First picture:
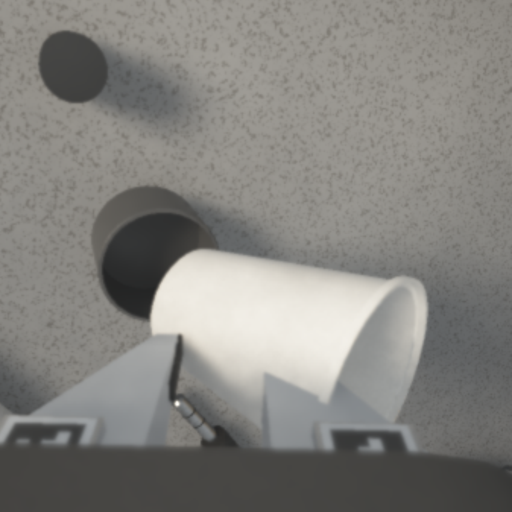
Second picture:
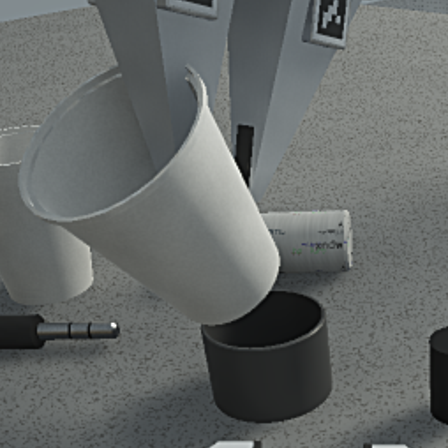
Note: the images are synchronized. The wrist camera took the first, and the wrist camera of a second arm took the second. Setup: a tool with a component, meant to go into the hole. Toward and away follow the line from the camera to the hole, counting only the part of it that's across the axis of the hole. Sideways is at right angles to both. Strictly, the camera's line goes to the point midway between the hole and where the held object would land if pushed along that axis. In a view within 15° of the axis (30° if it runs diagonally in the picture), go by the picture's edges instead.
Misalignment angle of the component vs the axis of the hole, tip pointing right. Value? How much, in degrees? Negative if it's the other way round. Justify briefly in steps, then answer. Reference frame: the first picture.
Tip at [194, 304]
50 mm back along its center line: [339, 367]
If it were straight, that would be at [249, 406]
The difference has a component of 103.1 px right
At about 4.25 px/mm, that's 103.1 / 4.25 = 24.3 mm
Its rear end leans asin(24.3 / 50) = 29° that way, so its tip points left
Answer: -29
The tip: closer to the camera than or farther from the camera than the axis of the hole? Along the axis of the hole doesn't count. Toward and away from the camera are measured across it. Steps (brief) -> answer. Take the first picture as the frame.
The first picture: tip at [194, 304], hole at [161, 268]
The second picture: tip at [227, 276], hole at [263, 317]
Let g be the gap along the axis, d the offset away from the first picture's camera, and s the offset to the right in the first picture
s ≈ 4.1 mm
In the first picture it looks 13.9 mm out along the axis: 0.43 g + 0.9 d - 0.03 s = 13.9
In the second picture it looks 13.7 mm out along the axis: 0.88 g + 0.18 d - 0.43 s = 13.7
Solving: g = 15.9 mm, d = 8.0 mm
Answer: Farther
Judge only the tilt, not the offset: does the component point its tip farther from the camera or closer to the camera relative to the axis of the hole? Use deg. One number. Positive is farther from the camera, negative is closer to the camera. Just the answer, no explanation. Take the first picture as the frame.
-13
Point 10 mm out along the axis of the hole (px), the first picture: [167, 281]
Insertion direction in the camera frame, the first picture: [-0.32, -0.44, 0.84]
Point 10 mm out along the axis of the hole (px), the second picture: [259, 289]
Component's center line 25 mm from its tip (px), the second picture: [184, 225]
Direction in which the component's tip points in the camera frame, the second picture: [0.37, 0.47, 0.80]
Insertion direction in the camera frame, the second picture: [0.07, 0.84, 0.54]
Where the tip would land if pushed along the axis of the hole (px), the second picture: [235, 322]
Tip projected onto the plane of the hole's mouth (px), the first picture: [183, 282]
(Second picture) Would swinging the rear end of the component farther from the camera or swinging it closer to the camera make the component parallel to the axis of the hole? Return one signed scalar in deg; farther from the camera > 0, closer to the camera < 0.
23
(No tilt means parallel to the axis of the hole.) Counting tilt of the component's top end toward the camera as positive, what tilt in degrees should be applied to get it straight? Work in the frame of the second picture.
-23°
